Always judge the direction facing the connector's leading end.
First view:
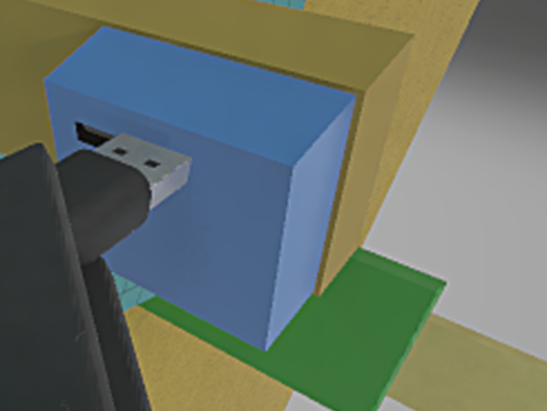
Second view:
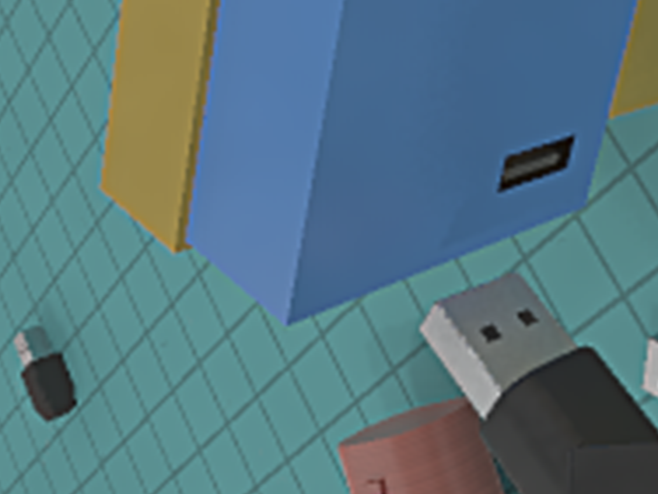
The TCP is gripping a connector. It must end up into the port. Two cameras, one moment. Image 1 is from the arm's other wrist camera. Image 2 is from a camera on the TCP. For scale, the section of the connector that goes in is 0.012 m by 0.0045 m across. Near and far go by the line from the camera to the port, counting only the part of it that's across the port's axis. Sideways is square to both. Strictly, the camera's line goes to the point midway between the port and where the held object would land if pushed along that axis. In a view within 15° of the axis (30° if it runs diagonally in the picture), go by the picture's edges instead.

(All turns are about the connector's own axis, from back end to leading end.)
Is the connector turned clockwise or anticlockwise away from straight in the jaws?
Anticlockwise
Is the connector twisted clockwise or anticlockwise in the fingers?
Anticlockwise
